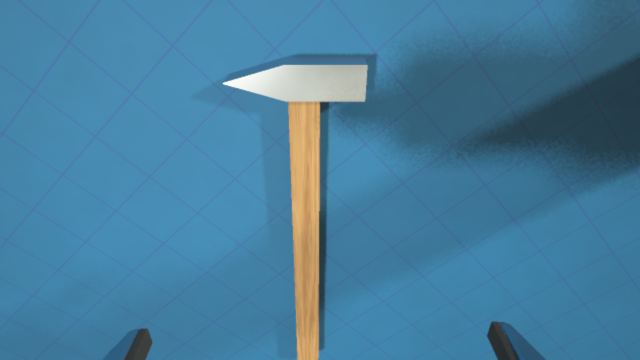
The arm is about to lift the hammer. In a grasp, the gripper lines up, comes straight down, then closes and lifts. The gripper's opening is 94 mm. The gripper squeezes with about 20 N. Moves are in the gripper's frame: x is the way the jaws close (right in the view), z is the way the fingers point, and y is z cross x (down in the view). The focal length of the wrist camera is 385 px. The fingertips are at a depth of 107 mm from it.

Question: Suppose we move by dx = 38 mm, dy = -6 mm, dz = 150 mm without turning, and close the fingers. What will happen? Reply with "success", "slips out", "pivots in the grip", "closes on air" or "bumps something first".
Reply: bumps something first

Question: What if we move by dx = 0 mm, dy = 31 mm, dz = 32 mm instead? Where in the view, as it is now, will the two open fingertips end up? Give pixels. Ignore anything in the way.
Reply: [198, 318] and [440, 313]

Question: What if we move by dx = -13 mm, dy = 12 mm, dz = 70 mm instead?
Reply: [185, 220] and [393, 216]
